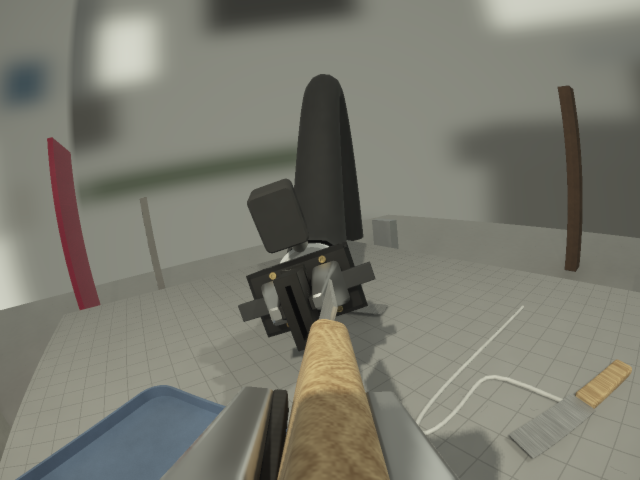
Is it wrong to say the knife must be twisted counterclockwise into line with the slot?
No
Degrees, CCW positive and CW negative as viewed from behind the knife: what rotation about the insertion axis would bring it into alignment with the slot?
33°
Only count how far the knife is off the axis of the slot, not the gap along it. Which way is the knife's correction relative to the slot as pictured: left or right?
Left
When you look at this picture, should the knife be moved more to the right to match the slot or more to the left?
left
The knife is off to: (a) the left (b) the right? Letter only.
b
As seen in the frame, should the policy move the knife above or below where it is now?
Below
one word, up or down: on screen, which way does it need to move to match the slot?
down
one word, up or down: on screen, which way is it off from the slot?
up
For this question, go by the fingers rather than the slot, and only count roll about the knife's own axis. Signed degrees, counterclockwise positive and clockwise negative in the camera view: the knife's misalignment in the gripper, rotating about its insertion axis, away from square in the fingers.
-12°
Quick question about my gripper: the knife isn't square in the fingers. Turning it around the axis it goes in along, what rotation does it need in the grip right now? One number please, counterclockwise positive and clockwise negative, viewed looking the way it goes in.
12°
